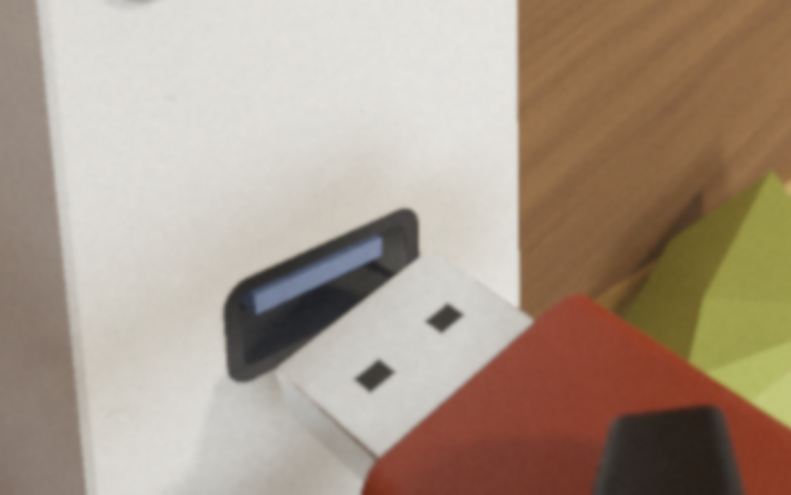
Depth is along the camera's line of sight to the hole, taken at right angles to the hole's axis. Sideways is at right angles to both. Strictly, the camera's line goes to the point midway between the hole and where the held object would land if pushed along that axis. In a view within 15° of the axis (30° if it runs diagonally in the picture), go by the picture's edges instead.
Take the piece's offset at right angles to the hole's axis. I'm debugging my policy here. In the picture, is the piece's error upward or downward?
Downward
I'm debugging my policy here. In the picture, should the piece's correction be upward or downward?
Upward
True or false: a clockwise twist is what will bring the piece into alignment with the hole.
True
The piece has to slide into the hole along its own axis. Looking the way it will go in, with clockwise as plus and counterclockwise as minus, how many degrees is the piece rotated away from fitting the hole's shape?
-15°
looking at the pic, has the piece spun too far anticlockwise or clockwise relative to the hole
anticlockwise
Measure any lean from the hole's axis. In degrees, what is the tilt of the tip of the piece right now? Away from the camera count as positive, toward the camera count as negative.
-2°
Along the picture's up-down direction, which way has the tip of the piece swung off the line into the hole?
Upward
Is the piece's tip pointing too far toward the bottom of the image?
No
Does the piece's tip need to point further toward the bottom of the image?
Yes
